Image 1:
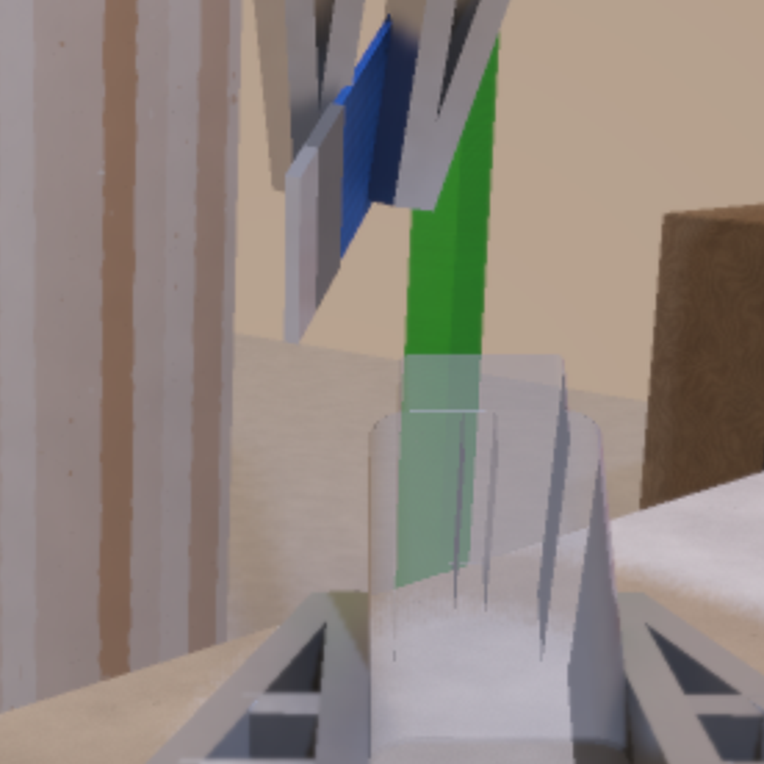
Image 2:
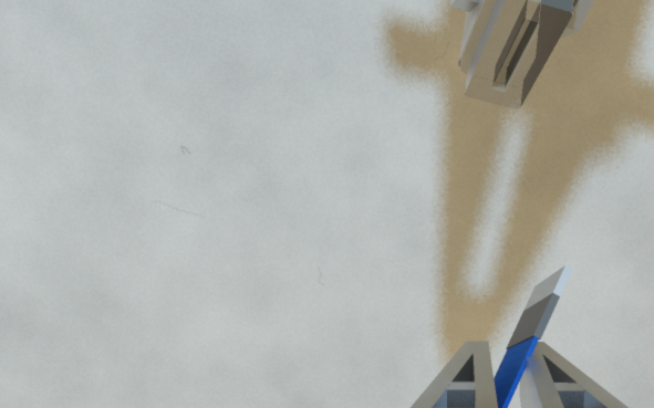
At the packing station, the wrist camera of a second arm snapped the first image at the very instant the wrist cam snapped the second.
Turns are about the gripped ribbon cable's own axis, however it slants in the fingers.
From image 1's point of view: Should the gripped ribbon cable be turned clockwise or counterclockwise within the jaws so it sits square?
Clockwise

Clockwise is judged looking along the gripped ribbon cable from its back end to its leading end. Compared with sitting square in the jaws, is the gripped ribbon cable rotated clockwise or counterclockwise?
Clockwise

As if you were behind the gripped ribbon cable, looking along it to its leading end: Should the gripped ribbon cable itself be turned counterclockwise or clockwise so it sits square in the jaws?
Counterclockwise

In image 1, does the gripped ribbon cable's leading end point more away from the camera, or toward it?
Toward
